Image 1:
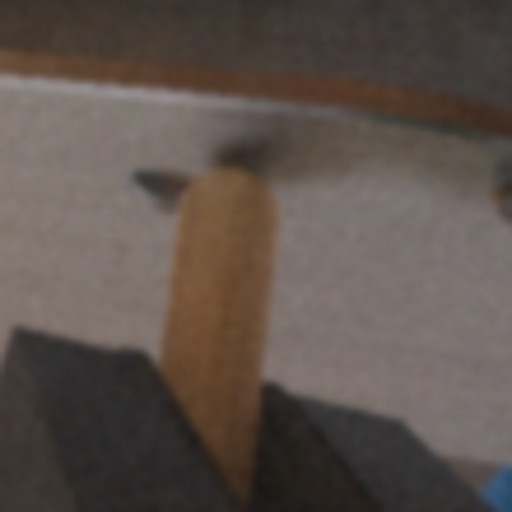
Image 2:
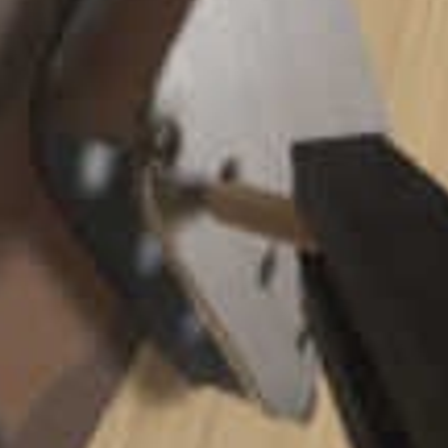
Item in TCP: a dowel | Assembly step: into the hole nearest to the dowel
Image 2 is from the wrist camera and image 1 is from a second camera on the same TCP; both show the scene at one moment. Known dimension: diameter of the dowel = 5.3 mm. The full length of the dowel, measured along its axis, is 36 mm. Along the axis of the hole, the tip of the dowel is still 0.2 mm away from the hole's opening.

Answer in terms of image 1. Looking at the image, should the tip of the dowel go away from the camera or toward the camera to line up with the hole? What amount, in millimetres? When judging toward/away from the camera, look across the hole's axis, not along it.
away, 5 mm

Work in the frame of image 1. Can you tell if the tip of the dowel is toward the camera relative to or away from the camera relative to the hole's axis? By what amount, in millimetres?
toward, 5 mm
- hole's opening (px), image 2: [228, 182]

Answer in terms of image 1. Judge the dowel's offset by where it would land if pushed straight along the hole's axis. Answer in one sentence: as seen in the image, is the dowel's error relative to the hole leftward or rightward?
Its error is rightward.

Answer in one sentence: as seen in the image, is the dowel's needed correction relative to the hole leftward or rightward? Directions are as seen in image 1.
Its needed correction is leftward.

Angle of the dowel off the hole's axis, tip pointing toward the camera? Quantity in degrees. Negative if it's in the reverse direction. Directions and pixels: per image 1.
-4
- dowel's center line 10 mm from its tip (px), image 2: [284, 218]
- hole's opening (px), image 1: [182, 194]
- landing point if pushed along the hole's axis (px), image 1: [235, 170]
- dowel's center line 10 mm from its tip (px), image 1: [213, 346]
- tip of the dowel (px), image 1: [234, 174]
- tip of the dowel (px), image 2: [208, 196]
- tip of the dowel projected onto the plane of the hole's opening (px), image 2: [206, 196]

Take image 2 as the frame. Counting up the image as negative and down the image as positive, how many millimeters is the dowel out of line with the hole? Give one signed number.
+2 mm

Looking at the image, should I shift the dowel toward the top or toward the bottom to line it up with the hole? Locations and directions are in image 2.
Shift it toward the top of the image.

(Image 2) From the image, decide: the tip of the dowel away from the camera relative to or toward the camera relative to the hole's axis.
toward

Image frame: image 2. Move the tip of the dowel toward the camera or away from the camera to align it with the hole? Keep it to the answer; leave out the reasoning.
away
